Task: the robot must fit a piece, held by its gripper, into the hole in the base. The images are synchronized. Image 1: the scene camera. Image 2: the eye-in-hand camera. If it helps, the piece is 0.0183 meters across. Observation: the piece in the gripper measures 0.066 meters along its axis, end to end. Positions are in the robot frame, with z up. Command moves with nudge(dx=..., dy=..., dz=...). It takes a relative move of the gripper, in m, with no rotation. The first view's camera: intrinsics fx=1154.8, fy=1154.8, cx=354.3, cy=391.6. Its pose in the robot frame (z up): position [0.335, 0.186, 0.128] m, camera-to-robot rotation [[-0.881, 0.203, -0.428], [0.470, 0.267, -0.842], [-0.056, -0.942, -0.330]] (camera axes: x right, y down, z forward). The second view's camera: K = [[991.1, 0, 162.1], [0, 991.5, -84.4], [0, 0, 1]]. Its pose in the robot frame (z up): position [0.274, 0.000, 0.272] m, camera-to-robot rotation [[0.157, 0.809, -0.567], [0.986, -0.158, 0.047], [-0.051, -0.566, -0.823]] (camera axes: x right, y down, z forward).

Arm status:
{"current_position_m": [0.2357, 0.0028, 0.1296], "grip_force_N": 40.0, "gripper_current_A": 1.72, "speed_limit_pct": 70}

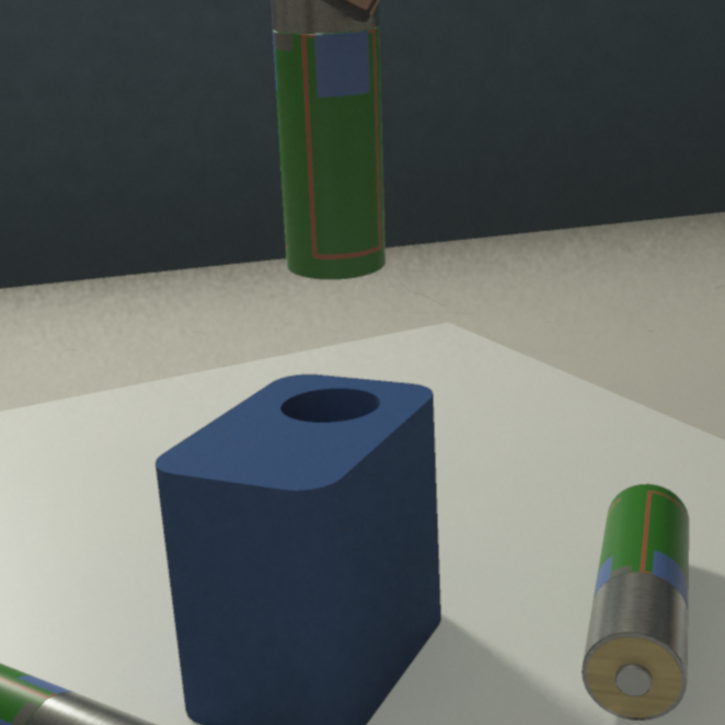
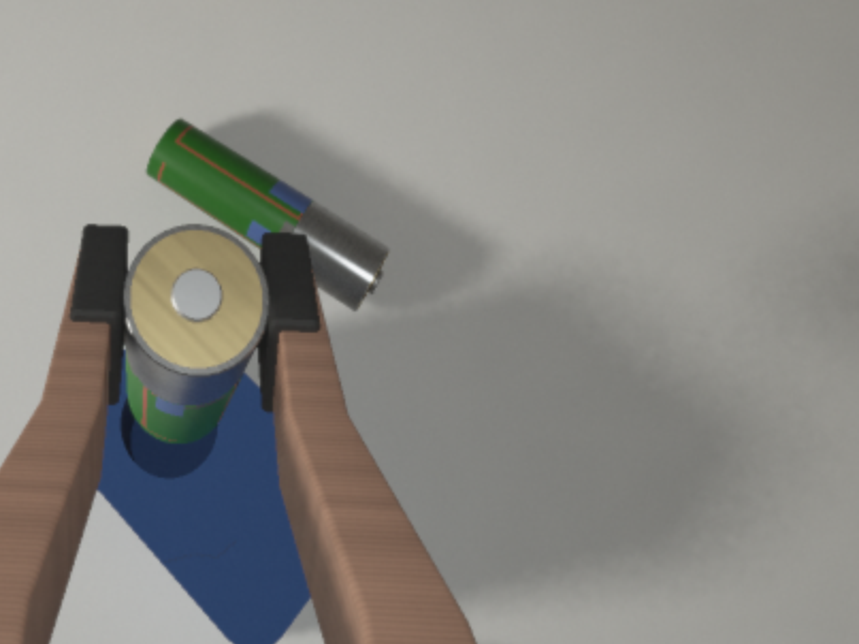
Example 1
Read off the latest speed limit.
70%

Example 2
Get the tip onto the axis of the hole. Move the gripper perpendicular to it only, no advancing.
nudge(dx=0.0016, dy=-0.0032, dz=0.0000)
